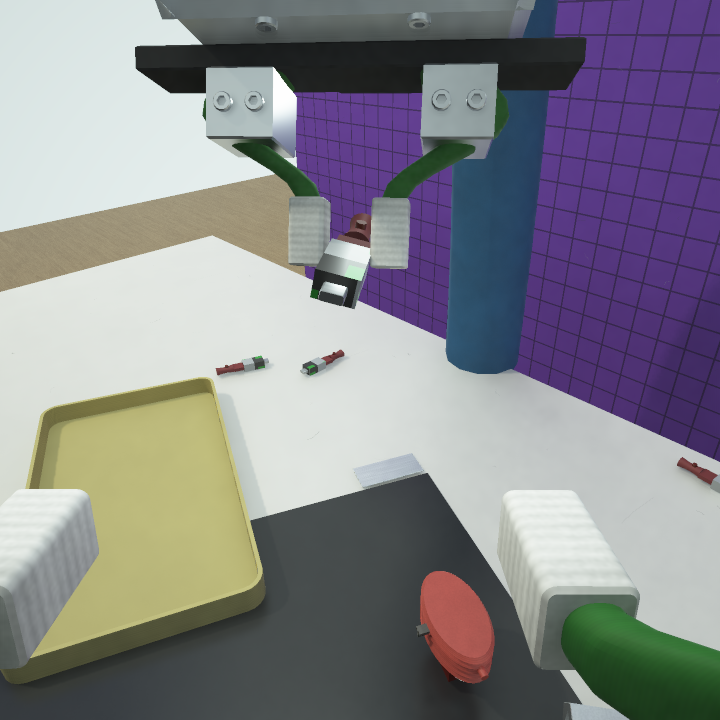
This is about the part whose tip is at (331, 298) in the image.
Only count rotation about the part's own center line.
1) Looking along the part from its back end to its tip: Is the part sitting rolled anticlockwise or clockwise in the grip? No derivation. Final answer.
anticlockwise
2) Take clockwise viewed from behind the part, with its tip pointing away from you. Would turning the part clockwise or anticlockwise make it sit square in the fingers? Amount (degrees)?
14° clockwise
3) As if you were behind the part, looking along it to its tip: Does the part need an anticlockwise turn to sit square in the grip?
no
